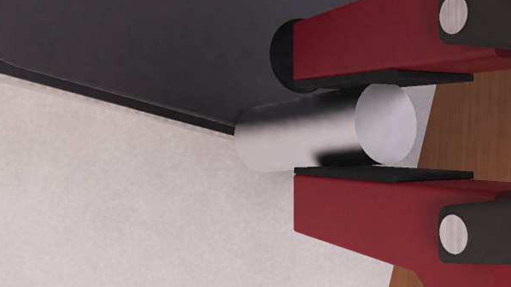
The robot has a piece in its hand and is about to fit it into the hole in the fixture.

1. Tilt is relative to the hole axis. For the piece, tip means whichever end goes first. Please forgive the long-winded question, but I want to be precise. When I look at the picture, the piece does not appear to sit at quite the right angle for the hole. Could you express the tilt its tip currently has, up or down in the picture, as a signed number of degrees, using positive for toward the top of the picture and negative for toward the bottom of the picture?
-4°
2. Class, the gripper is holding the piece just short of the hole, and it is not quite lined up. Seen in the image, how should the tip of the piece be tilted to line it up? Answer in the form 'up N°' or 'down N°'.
up 4°
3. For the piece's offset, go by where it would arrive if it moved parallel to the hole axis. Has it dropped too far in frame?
Yes
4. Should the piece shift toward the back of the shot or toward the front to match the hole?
Toward the back
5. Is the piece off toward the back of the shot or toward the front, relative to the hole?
Toward the front
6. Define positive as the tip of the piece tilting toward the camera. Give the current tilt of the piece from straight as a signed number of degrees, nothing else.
4
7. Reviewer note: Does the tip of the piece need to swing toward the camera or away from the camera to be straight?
The tip needs to swing 4° away from the camera.
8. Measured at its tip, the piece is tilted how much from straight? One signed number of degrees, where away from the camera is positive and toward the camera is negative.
-4°
